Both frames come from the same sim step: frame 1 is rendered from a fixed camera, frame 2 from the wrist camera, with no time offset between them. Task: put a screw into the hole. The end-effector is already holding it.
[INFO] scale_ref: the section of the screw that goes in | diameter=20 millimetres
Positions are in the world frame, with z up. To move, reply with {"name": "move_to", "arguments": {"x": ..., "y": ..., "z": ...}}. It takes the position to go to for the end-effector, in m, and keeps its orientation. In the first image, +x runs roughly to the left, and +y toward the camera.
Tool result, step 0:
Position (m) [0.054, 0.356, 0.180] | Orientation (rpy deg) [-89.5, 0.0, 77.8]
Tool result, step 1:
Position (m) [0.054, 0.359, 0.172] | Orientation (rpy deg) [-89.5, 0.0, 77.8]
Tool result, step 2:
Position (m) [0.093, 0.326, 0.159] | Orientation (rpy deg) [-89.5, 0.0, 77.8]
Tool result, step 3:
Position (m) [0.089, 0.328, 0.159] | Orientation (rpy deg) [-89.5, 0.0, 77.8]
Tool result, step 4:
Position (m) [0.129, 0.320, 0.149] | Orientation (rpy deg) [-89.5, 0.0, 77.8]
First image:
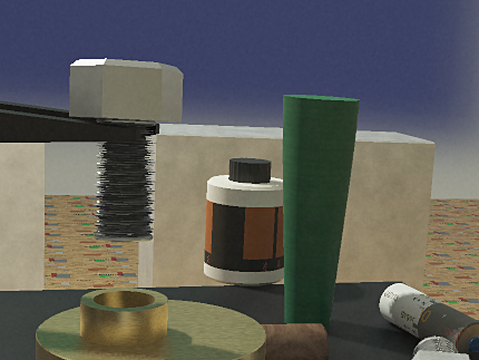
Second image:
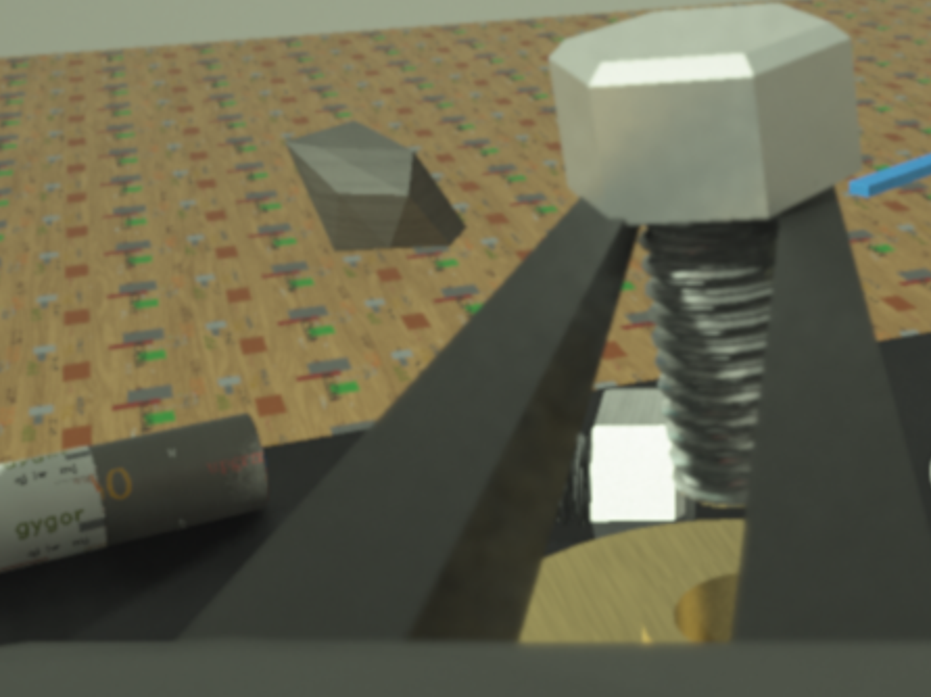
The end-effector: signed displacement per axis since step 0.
[0.075, -0.036, -0.031]
